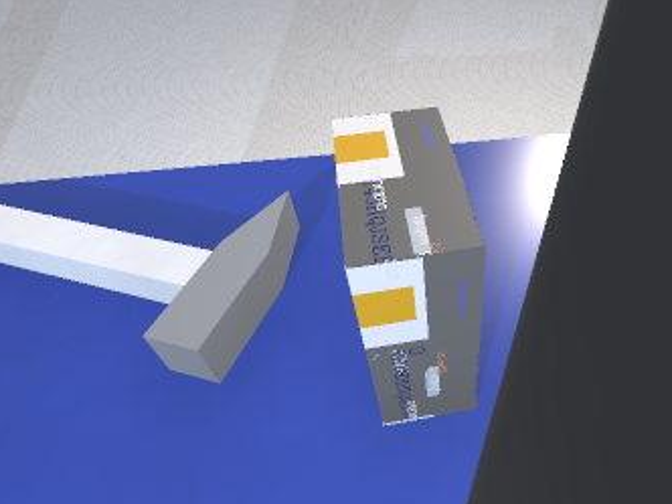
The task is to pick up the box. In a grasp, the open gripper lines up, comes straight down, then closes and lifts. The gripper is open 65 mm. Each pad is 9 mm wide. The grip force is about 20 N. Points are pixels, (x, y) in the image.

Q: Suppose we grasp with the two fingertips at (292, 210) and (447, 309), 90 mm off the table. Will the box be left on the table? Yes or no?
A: Yes
